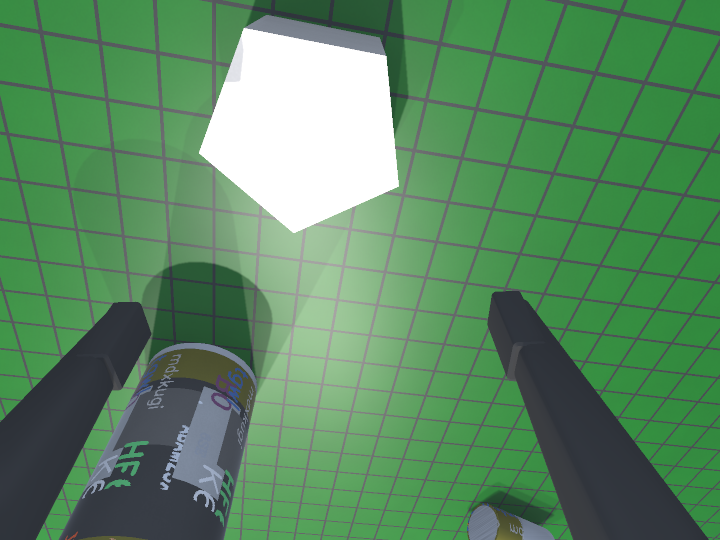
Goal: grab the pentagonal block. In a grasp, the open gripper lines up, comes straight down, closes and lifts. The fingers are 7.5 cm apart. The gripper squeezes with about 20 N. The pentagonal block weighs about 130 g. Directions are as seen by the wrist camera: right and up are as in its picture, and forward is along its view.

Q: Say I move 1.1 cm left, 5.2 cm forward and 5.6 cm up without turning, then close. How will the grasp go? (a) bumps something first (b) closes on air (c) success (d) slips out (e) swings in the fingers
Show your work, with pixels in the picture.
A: Open fingertips: [187, 133] and [413, 126]
Their height above the table: 4.6 cm
Way in: clear.
Between the pads: nothing. They close 0.2 cm short of it.
Answer: b

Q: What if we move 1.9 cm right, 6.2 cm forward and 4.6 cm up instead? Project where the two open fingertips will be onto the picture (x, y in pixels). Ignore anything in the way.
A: [279, 168] and [493, 161]

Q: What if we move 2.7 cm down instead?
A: [148, 439] and [489, 429]

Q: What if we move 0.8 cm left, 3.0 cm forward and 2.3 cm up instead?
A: [167, 225] and [431, 218]

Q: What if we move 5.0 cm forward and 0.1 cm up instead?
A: [217, 297] and [446, 291]

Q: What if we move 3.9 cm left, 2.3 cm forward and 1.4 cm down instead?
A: [40, 362] and [318, 355]

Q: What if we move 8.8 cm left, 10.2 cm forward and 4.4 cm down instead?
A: [53, 394] and [223, 389]

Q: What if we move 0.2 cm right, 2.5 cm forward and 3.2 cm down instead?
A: [197, 423] and [471, 416]

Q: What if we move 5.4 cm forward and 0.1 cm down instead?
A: [220, 305] and [444, 299]
